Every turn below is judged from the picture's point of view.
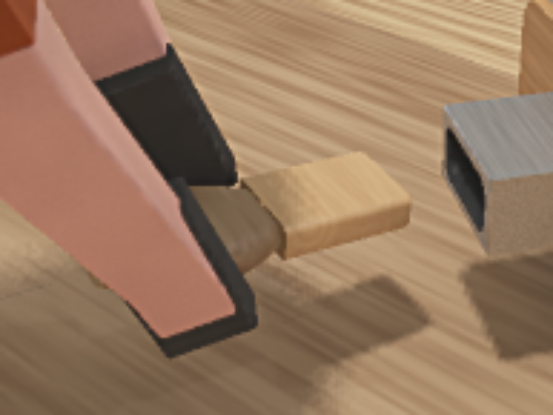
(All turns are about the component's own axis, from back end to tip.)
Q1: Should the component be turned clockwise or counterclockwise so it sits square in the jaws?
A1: clockwise
